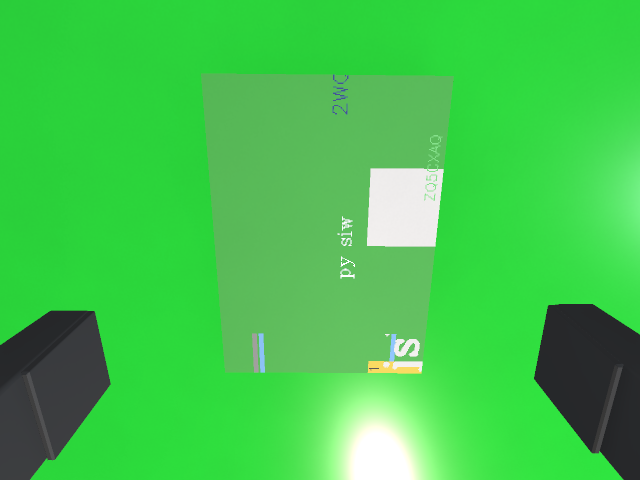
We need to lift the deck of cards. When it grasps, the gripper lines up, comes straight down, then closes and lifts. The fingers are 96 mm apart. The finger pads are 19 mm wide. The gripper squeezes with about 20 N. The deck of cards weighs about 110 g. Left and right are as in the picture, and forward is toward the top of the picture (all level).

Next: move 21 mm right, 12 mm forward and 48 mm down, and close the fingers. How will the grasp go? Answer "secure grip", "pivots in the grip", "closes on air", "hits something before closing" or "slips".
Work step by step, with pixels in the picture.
Open fingertips: [238, 230] and [534, 226]
Their height above the table: 14 mm
Way in: a finger hits the deck of cards at [237, 261].
Answer: hits something before closing

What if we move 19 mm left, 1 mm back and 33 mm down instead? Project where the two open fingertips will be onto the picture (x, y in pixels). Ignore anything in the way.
[98, 288] and [418, 284]

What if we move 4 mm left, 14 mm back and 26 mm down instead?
[143, 338] and [470, 334]
